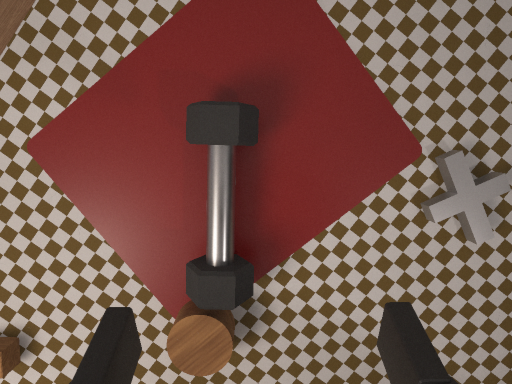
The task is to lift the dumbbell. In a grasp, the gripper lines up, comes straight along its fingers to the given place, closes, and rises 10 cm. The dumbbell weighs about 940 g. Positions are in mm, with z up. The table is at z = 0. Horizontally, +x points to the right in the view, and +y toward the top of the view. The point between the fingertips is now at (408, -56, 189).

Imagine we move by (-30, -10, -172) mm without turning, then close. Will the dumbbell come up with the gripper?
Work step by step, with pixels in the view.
Open fingertips: (168, 238) and (277, 236)
Their height above the table: 17 mm
Way in: clear.
The fingers overlap it by 40 mm from their tips.
Width at the pads: 38 mm
Once gripped, the pads press on it head-on.
Weight: about 940 g
Center of mass: (221, 204)
The pads can hold that.
Answer: Yes
